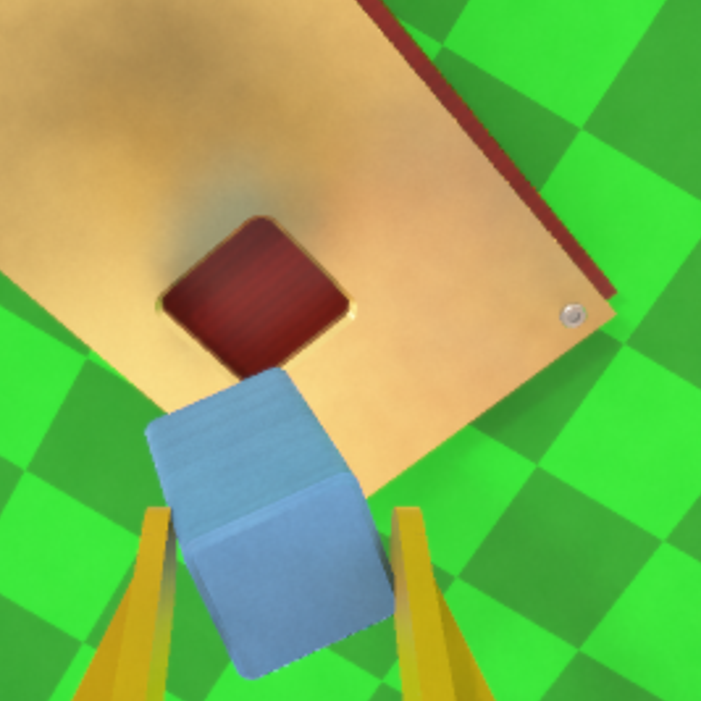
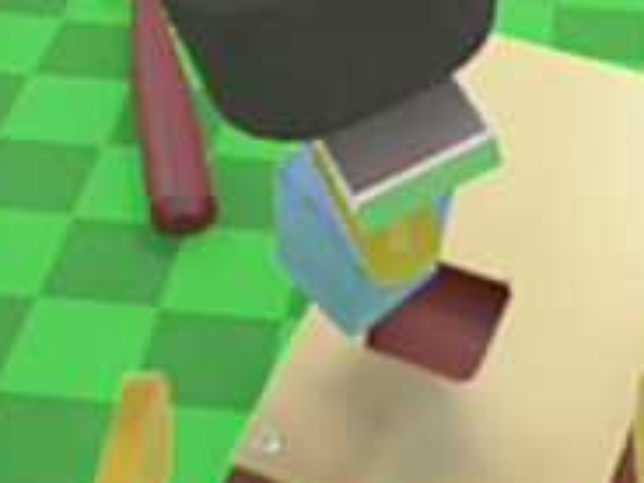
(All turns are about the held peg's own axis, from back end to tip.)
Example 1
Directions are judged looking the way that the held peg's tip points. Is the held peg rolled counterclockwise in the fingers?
Yes
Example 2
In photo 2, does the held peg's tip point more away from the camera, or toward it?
Away
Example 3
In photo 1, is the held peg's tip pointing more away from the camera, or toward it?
Away
